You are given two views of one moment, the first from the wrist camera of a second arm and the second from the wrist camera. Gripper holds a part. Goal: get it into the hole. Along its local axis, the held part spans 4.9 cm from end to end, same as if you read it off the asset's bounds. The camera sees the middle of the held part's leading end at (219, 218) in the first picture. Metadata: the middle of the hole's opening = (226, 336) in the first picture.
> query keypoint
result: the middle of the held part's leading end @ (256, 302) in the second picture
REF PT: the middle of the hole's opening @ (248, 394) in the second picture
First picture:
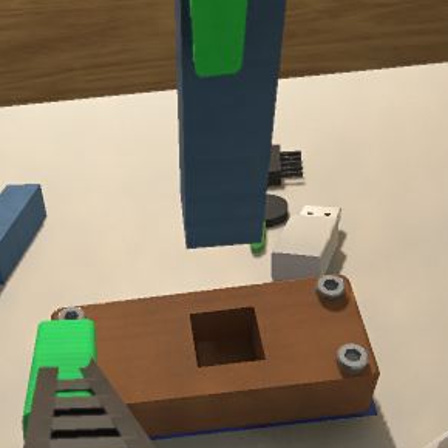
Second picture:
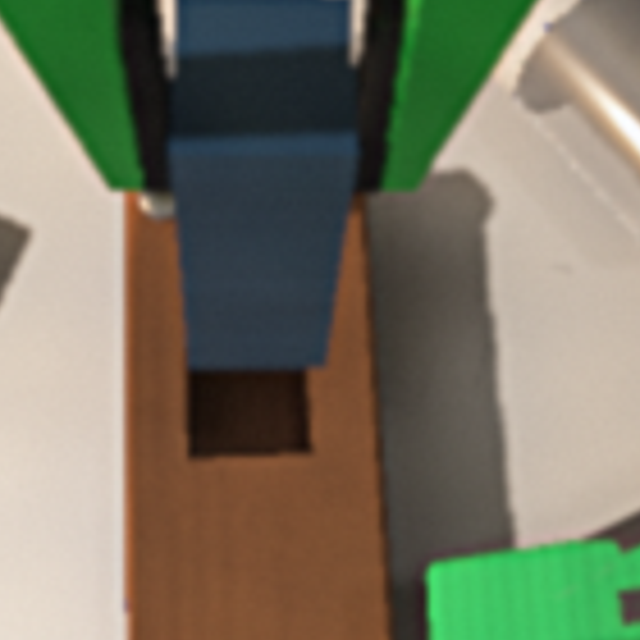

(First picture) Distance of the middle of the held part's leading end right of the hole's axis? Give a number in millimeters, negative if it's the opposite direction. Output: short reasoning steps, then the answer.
Leading end at (219, 218), hole at (226, 336)
Gap along the axis ≈ 39.0 mm
Pushed straight in, it lands at (220, 340)
Its miss has a component of 6.4 px left
Scale that way ≈ 4.43 px/mm
Offset = 6.4 / 4.43 = 1.4 mm
Answer: -1.4

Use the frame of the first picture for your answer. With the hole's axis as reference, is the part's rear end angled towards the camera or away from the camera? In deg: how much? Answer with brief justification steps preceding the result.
Leading end at (219, 218)
20 mm back along its center line: (222, 131)
If it were straight, that would be at (219, 130)
The difference has a component of 0.8 px towards the camera
At about 4.04 px/mm, that's 0.8 / 4.04 = 0.2 mm
Its rear end leans asin(0.2 / 20) = 1° that way, so its leading end points away from the camera
Answer: 1° towards

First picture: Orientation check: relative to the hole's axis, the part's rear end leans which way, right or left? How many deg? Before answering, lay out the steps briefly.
Leading end at (219, 218)
20 mm back along its center line: (222, 131)
If it were straight, that would be at (219, 130)
The difference has a component of 3.0 px right
At about 6.27 px/mm, that's 3.0 / 6.27 = 0.5 mm
Its rear end leans asin(0.5 / 20) = 1° that way, so its leading end points left
Answer: 1° right
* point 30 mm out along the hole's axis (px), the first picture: (227, 247)
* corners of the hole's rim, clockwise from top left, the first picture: (189, 314), (253, 306), (265, 359), (197, 367)
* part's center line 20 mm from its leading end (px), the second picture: (259, 225)
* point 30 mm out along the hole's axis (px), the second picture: (246, 316)
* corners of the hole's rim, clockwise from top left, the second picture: (184, 335), (309, 331), (315, 454), (186, 459)
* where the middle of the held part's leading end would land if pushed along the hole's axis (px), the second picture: (257, 407)
